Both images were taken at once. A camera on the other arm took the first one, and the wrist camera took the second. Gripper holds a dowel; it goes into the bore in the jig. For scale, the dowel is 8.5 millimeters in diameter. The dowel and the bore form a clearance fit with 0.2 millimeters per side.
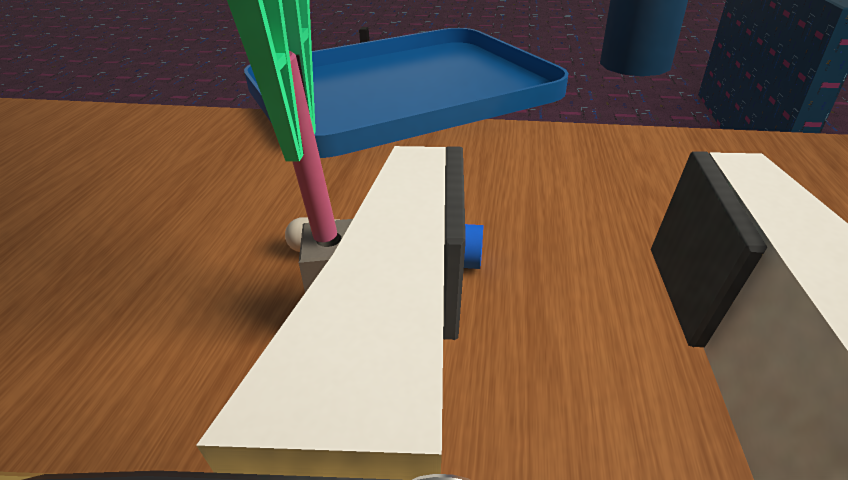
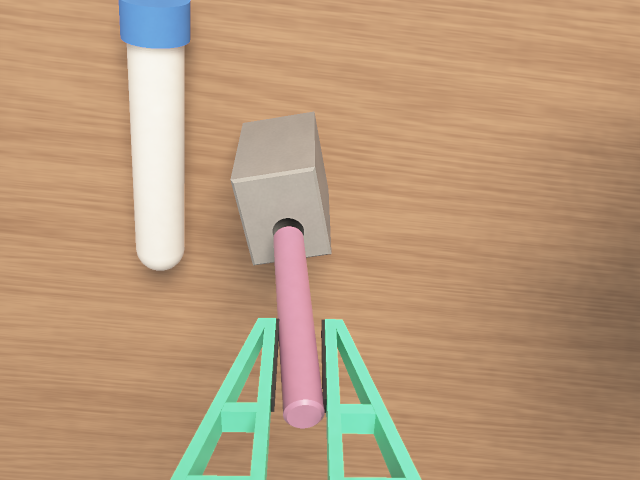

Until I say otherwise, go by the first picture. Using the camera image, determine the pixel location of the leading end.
(325, 235)
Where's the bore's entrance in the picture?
(329, 239)
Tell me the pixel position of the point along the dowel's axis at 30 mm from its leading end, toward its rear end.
(307, 163)
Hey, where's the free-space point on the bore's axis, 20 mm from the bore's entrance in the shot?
(321, 190)
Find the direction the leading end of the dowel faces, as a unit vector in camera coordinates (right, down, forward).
[0.07, 0.75, 0.65]
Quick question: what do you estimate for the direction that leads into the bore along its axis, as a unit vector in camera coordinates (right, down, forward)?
[0.02, 0.80, 0.60]
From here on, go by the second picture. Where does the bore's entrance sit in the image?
(288, 231)
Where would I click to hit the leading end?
(288, 237)
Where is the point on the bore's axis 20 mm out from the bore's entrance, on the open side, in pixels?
(286, 272)
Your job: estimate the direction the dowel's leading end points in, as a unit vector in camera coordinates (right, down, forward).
[-0.09, -0.57, 0.82]
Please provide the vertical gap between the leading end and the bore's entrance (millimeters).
1.5 mm
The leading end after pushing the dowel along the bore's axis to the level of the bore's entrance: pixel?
(288, 234)
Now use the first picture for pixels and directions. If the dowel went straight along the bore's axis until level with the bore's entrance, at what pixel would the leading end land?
(326, 239)
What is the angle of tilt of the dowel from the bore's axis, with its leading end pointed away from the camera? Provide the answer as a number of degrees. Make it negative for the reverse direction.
+4
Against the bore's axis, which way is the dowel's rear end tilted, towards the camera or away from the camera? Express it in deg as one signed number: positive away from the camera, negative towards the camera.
-4
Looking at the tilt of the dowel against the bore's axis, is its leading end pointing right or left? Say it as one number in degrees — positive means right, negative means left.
+4
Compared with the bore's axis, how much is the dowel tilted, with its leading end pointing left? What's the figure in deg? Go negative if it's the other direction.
-4
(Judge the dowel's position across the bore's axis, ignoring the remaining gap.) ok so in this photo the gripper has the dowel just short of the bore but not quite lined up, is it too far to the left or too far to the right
too far to the left
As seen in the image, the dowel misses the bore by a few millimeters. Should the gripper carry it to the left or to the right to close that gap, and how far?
To the right, 1.0 mm
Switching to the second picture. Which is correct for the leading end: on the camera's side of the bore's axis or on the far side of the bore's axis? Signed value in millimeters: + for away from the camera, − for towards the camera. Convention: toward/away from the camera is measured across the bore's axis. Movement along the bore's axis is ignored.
+1.0
